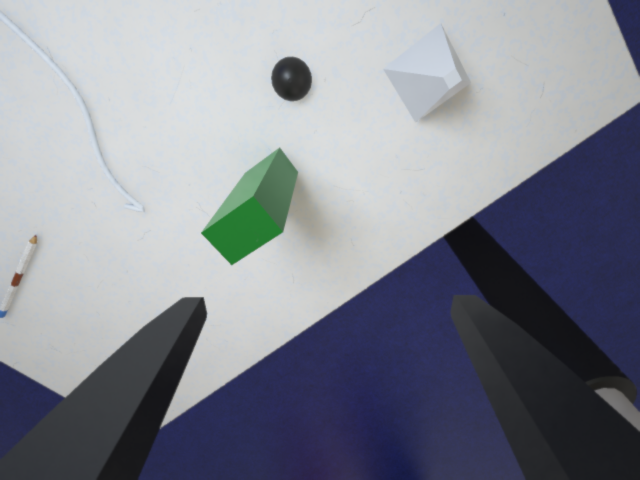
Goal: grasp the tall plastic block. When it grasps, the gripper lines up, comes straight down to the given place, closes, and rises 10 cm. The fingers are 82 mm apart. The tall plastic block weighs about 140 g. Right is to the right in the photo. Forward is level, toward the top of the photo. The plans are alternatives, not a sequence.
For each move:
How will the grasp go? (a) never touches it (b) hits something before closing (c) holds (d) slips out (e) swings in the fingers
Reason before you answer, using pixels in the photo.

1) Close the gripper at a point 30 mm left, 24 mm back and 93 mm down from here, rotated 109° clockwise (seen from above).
Open fingertips: (261, 293) and (295, 178)
Their height above the table: 132 mm
Way in: clear.
Between the pads: nothing. They close 3 mm short of it.
Answer: a

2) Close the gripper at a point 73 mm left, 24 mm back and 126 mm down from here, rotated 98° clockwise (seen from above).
Open fingertips: (222, 267) and (220, 159)
Their height above the table: 99 mm
Way in: clear.
The fingers overlap it by 31 mm from their tips.
They meet a corner or a slope.
That's too steep for friction to hold.
Answer: d
